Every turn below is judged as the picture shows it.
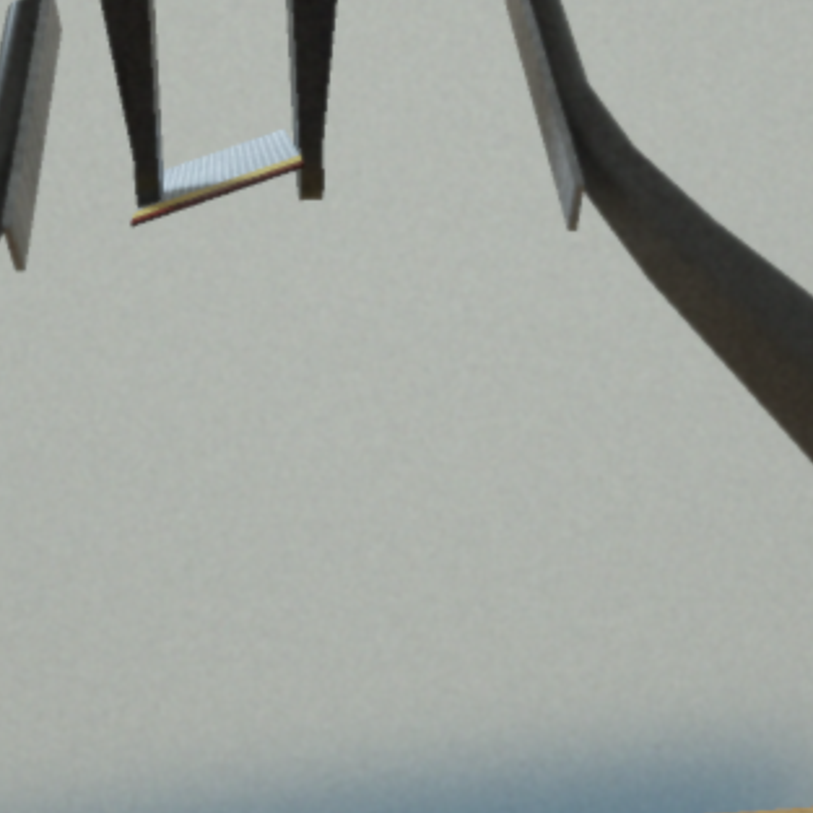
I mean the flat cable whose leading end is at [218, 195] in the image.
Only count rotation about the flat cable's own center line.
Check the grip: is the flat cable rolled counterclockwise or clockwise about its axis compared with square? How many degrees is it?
Counterclockwise, 15.5°
